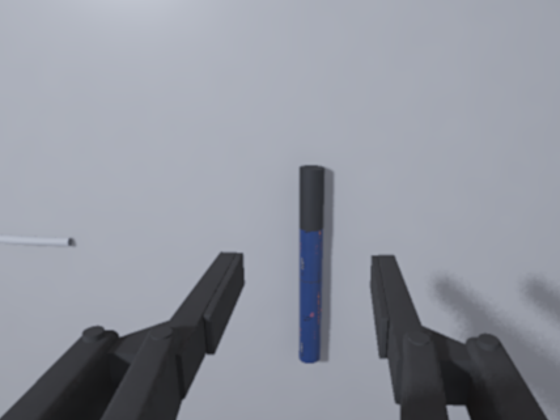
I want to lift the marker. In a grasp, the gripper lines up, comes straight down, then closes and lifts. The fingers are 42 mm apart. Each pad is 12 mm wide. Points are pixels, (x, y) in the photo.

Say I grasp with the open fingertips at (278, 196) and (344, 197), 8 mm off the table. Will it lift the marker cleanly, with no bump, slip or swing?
Yes
